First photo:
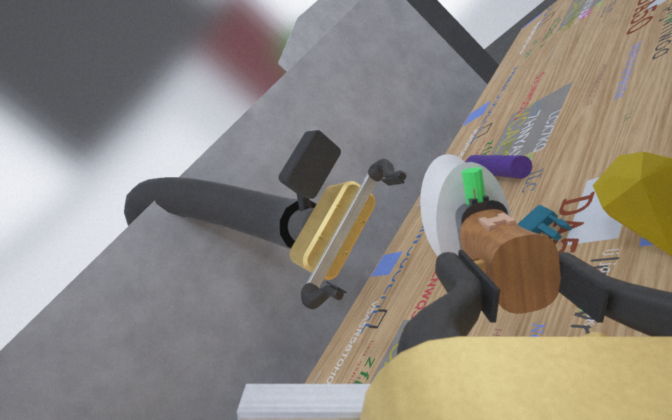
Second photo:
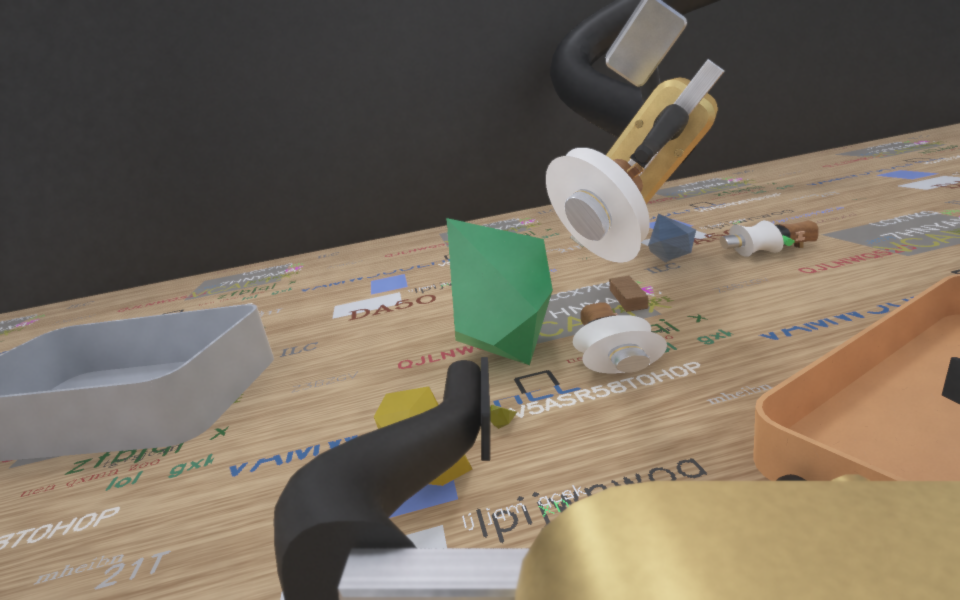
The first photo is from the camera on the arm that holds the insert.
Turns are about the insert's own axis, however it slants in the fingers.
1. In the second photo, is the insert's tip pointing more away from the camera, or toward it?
Toward

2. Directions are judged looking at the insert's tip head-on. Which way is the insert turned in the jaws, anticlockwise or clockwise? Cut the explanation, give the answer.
Clockwise

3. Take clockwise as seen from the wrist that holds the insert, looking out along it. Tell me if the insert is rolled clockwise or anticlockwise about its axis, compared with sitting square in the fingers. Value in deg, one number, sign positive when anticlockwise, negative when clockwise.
14
